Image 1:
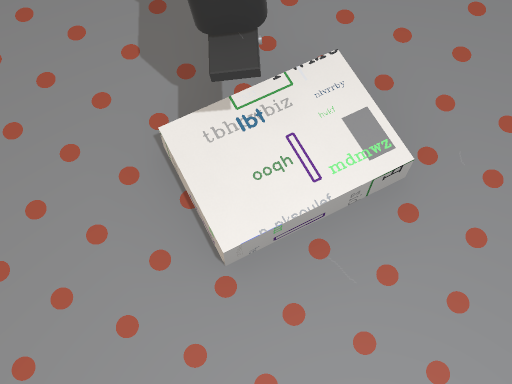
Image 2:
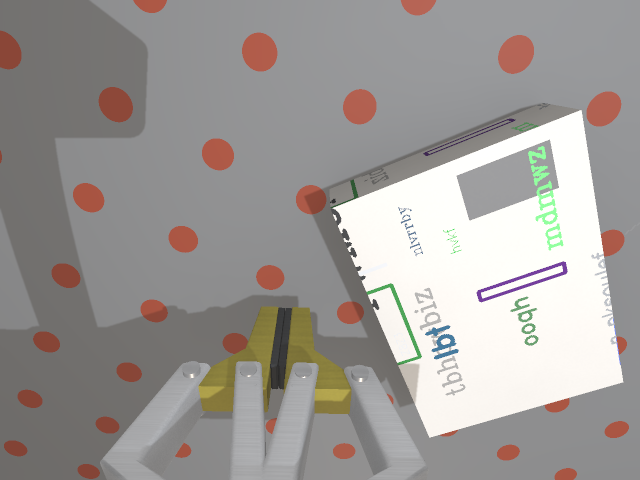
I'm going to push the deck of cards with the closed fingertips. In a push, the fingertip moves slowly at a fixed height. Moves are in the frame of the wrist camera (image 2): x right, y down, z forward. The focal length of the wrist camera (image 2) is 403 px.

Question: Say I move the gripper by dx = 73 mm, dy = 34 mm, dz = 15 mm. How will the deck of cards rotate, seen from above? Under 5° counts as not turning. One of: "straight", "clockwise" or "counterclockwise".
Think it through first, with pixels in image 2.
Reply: The push goes from (285, 318) to (483, 402).
In image 2, it goes mostly right.
The center of mass is at (480, 288).
The push's line passes below the center of mass.
Pushing right, below the center of mass, turns it counterclockwise.
Answer: counterclockwise

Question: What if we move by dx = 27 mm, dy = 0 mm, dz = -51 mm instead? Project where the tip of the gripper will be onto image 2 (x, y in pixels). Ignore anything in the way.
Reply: (391, 366)

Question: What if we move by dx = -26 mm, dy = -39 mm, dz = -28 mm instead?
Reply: (178, 194)
